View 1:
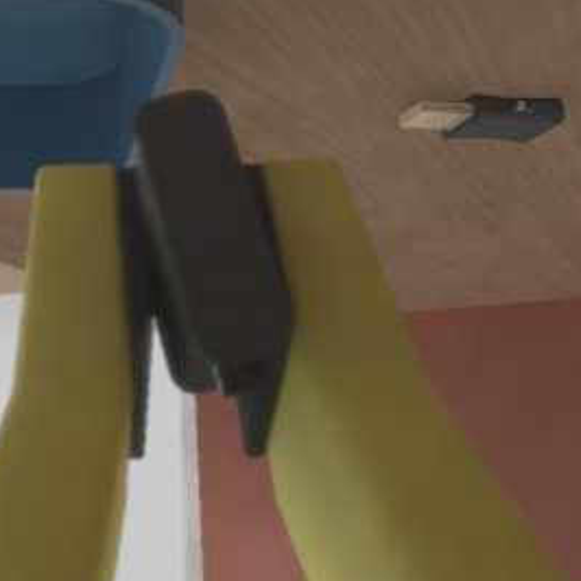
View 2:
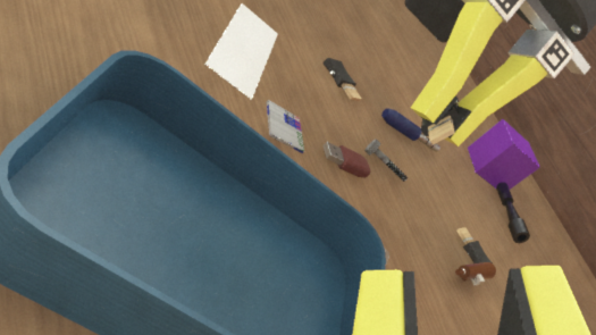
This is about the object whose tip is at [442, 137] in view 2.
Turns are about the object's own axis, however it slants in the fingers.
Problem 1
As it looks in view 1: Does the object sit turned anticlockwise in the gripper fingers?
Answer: Yes
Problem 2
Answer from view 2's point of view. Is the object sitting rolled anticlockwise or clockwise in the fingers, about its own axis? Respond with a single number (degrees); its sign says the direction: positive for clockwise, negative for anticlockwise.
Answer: 12
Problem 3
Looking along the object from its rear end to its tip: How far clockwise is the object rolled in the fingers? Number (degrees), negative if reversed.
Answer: -12
